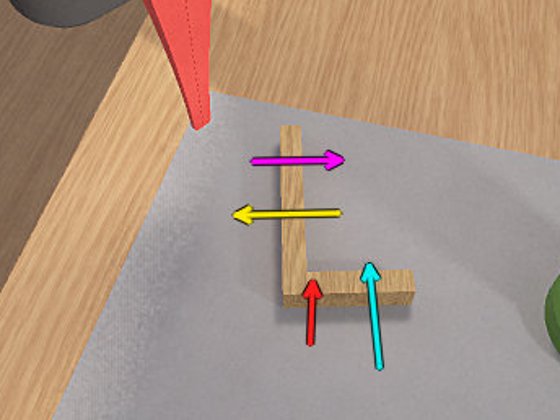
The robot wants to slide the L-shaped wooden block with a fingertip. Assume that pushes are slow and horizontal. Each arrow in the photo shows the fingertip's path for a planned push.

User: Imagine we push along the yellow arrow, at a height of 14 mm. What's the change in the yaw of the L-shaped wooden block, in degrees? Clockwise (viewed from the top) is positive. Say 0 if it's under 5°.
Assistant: -23
